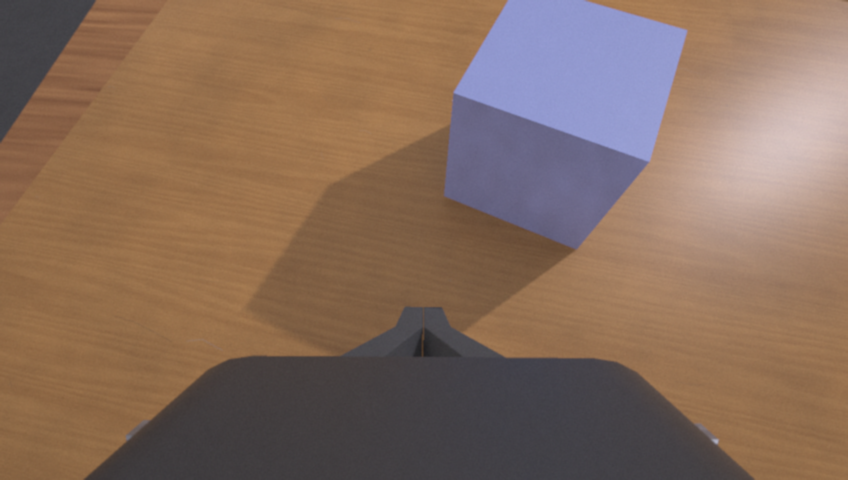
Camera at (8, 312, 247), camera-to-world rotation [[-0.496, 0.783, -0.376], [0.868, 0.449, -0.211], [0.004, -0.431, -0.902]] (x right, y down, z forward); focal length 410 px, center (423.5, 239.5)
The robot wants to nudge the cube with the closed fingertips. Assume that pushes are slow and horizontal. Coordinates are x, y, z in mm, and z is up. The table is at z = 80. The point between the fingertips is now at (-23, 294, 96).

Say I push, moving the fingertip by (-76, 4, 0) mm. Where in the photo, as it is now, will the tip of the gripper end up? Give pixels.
(517, 183)

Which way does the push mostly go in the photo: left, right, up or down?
up

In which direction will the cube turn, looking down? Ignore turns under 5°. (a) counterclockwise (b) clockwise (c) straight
c

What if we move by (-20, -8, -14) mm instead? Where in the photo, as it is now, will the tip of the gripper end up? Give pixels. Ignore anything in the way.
(430, 288)

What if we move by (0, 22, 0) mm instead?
(475, 360)
